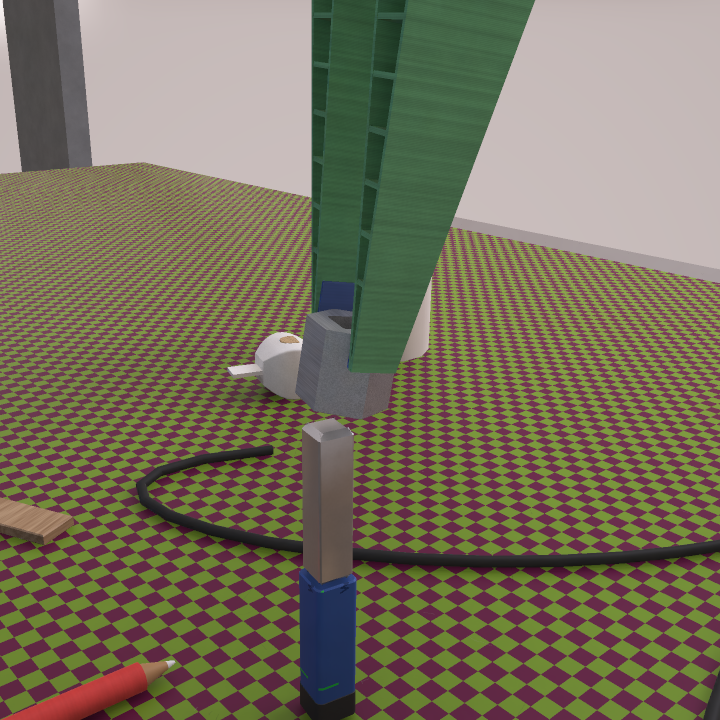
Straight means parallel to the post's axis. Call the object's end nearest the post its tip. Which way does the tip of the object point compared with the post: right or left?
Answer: Left
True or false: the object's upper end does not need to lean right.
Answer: true
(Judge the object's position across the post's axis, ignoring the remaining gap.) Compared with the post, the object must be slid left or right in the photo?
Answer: Left
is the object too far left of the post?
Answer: no
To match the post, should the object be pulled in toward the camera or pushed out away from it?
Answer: Pulled in
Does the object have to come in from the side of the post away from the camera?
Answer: Yes
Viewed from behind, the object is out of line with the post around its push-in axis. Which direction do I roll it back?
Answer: Counterclockwise
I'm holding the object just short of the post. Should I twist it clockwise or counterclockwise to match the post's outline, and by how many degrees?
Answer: Counterclockwise, 4.4 degrees.
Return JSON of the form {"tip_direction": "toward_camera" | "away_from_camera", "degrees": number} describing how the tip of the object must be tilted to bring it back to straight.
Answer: {"tip_direction": "away_from_camera", "degrees": 1.6}
